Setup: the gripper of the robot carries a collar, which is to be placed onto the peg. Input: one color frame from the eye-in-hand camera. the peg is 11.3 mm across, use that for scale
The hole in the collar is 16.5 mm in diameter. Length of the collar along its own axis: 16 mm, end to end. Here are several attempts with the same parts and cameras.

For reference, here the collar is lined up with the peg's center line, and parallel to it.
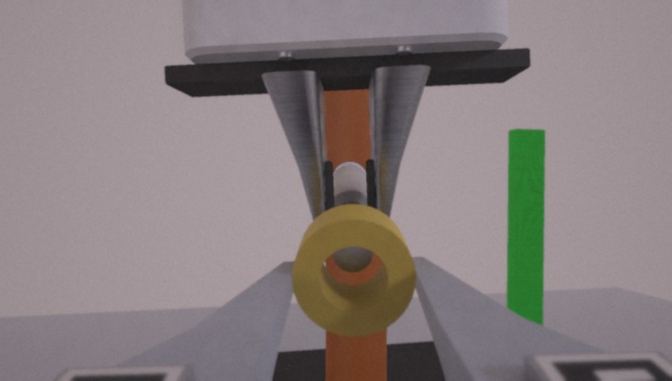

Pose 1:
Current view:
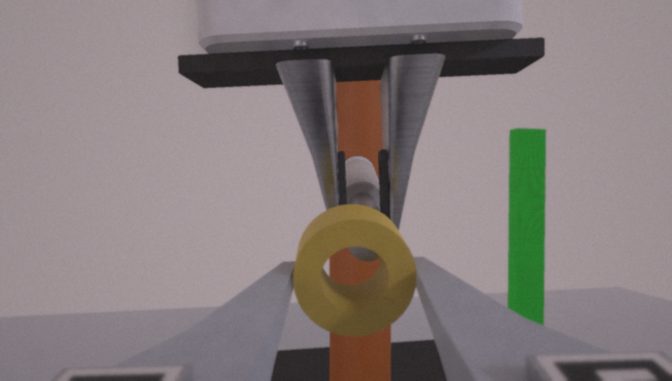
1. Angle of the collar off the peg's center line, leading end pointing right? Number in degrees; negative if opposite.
-3
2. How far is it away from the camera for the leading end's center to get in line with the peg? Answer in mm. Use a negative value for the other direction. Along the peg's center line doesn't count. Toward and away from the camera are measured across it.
-2.7
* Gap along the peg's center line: 3.1 mm
